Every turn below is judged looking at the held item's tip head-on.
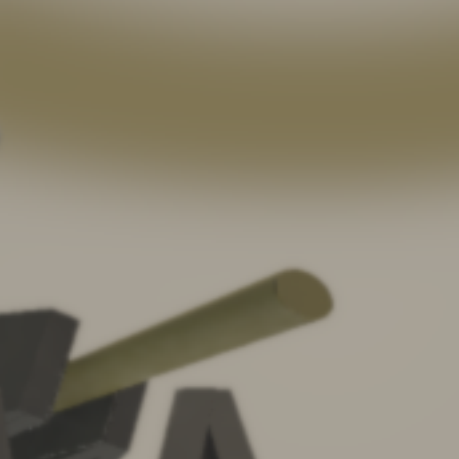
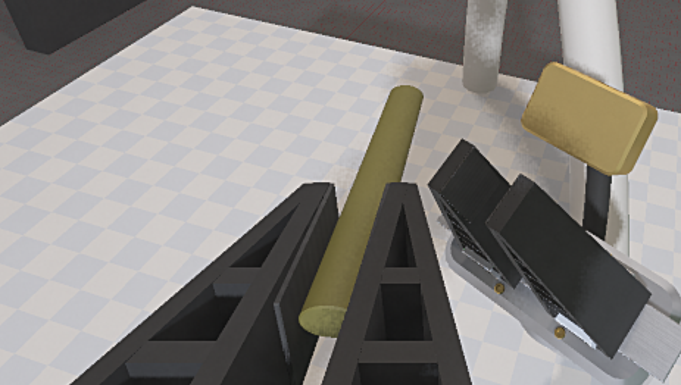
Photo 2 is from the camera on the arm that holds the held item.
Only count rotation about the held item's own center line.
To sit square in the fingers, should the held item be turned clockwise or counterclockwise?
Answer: clockwise

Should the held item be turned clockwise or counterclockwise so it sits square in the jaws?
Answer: clockwise
